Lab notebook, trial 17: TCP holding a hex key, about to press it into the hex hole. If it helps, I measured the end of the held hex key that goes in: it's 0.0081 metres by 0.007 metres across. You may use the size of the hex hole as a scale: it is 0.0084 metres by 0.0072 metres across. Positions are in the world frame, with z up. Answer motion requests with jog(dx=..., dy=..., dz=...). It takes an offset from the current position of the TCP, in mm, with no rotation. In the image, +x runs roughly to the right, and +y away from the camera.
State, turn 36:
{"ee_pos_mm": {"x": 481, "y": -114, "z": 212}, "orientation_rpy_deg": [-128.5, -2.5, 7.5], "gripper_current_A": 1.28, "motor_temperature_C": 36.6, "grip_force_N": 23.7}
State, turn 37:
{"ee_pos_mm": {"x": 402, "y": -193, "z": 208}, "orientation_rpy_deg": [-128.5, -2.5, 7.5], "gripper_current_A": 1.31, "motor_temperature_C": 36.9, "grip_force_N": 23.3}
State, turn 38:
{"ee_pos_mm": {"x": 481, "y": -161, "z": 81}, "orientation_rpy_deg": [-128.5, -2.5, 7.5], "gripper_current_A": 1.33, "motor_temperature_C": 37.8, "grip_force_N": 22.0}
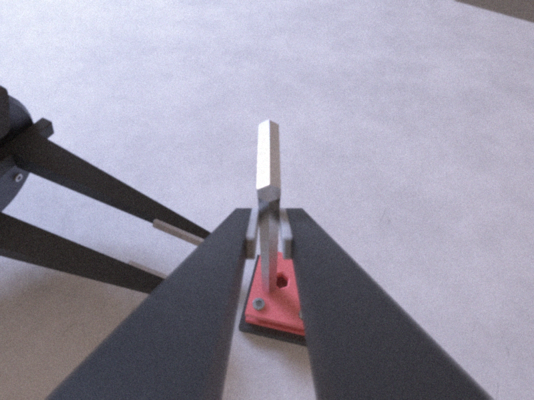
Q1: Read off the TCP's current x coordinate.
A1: 481
